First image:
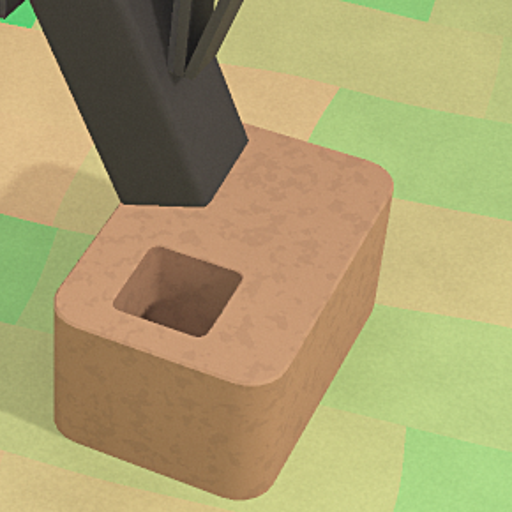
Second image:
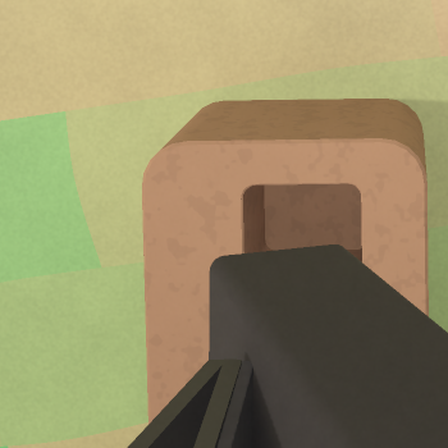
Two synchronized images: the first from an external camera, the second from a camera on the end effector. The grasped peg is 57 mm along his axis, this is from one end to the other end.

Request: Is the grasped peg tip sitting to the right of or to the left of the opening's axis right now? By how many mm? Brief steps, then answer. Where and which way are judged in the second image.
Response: Leading end at x=278, y=319, opening at x=302, y=243
Gap along the axis ≈ 24.5 mm
Pushed straight in, it lands at x=301, y=243
Its miss has a component of 0.6 px left
Scale that way ≈ 7.1 px/mm
Offset = 0.6 / 7.1 = 0.1 mm
Final answer: Left, 0.1 mm

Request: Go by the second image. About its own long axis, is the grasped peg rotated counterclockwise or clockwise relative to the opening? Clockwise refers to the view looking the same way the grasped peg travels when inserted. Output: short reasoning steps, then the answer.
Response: Across its leading end, its midline runs from x=213, y=327 to x=340, y=311
Matched to the opening, that would run from x=213, y=329 to x=340, y=309
So it's rolled about 2° clockwise
Final answer: Clockwise

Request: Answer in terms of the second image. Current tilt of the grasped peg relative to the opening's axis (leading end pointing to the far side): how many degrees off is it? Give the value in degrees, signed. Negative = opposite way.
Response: 12
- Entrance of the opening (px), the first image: x=177, y=289
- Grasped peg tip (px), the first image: x=185, y=173
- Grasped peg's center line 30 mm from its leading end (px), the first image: x=117, y=12
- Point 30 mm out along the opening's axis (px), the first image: x=186, y=145
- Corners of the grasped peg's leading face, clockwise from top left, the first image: x=165, y=141, x=248, y=142, x=206, y=207, x=123, y=204
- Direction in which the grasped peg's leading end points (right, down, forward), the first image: [0.39, 0.67, 0.63]
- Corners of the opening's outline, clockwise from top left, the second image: x=242, y=185, x=360, y=184, x=362, y=299, x=244, y=301
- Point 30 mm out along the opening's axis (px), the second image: x=273, y=340
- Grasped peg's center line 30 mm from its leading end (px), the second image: x=360, y=428
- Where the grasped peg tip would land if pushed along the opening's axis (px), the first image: x=178, y=289

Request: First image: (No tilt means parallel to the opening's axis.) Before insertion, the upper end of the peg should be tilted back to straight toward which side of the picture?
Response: Right

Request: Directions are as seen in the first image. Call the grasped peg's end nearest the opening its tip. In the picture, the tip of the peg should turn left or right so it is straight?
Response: left
